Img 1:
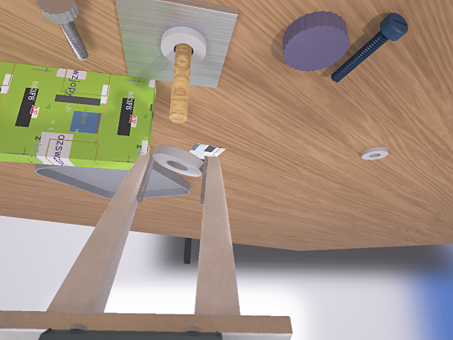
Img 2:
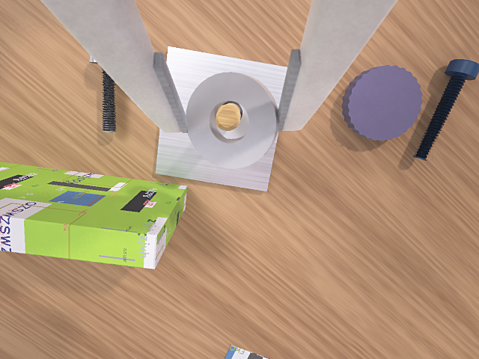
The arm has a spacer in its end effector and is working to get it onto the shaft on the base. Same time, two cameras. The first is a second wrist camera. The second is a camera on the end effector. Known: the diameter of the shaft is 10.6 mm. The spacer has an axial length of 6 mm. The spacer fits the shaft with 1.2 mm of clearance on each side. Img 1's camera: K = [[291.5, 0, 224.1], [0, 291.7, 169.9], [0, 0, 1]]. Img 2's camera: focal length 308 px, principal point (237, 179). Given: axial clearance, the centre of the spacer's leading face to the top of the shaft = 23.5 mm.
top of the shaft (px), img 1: (177, 120)
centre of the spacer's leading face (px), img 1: (180, 156)
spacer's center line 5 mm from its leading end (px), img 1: (177, 164)
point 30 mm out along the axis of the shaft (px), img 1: (174, 167)
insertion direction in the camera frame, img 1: [0.02, -0.94, 0.33]
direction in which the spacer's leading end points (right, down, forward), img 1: [0.31, -0.90, 0.30]
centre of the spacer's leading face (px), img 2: (234, 120)
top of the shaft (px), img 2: (227, 118)
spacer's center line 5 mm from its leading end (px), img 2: (229, 122)
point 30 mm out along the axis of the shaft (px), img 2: (223, 123)
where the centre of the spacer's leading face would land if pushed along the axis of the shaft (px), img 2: (235, 116)
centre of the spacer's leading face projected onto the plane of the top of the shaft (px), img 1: (183, 120)
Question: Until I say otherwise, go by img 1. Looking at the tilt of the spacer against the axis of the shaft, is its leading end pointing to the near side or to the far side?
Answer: near side
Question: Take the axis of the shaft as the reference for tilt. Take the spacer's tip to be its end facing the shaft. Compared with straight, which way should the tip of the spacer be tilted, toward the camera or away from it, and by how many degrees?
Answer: Away from the camera, 4°
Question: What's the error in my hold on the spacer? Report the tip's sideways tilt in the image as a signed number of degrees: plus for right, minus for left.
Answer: 16°
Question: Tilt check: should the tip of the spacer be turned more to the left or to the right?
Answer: left
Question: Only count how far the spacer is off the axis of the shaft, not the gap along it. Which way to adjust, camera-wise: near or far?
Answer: Far.
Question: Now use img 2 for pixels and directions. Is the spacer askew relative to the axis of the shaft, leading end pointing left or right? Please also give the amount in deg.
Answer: right, 17 deg
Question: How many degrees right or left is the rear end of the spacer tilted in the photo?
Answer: 17° left.
